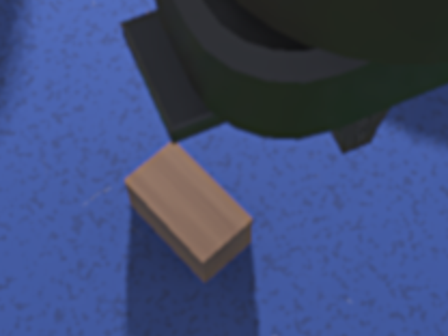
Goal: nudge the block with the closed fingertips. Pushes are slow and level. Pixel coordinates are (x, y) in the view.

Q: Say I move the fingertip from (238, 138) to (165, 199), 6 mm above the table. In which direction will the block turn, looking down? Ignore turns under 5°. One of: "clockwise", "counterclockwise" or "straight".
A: counterclockwise
